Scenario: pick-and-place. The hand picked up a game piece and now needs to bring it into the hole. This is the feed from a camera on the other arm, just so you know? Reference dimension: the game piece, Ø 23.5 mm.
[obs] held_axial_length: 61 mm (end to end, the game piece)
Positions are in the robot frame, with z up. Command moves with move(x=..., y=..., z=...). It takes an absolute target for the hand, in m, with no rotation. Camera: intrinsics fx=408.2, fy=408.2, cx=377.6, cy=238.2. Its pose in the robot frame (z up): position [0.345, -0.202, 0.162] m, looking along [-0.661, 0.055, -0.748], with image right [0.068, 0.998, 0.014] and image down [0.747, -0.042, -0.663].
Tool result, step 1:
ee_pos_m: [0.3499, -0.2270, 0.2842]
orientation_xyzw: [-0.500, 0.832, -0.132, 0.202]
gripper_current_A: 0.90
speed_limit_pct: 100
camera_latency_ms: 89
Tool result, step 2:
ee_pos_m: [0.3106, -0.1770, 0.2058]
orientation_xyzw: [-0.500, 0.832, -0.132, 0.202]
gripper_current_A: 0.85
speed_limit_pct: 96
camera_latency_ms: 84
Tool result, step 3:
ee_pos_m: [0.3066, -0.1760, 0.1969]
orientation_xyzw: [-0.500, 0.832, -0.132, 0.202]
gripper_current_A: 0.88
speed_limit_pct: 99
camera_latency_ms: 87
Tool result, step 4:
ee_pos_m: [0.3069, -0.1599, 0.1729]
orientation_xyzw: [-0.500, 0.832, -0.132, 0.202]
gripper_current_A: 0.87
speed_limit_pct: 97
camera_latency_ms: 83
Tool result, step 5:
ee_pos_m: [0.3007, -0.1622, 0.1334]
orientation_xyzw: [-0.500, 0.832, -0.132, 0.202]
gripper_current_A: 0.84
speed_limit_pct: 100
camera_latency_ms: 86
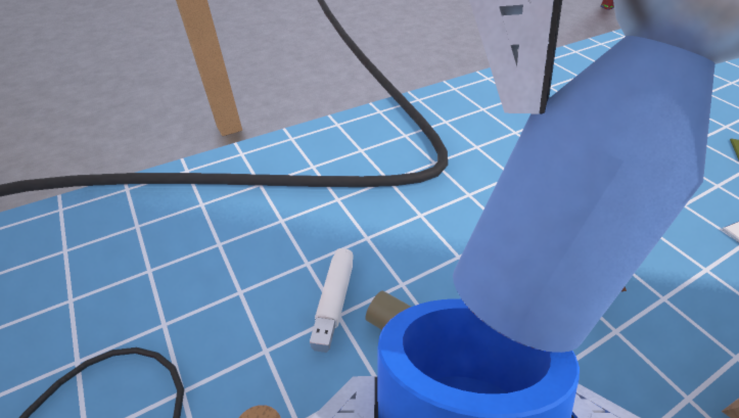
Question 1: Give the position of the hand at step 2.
[0.3106, -0.1770, 0.2058]
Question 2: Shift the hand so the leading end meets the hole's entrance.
move(x=0.3057, y=-0.1697, z=0.1288)
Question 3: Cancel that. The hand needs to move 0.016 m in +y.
move(x=0.3007, y=-0.1462, z=0.1334)
